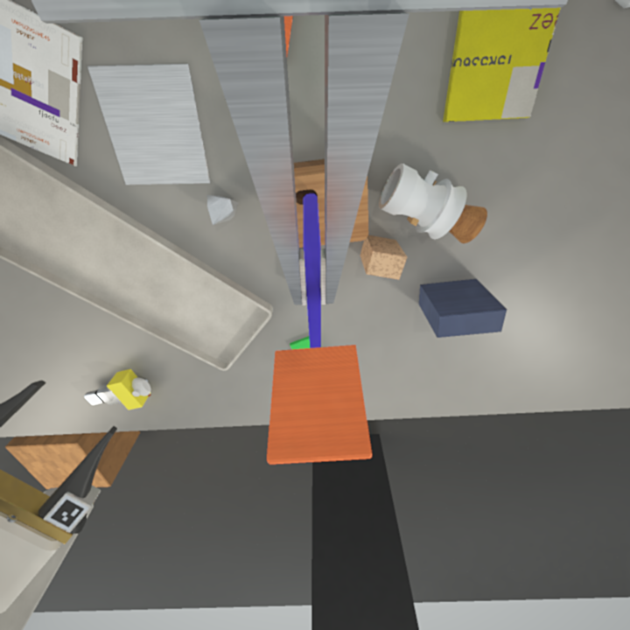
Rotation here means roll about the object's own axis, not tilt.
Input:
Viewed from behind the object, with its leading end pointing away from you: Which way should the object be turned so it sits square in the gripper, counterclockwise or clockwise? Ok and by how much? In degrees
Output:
Clockwise, 4°
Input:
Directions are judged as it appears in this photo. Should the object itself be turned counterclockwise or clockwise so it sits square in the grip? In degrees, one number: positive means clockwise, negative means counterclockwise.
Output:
4
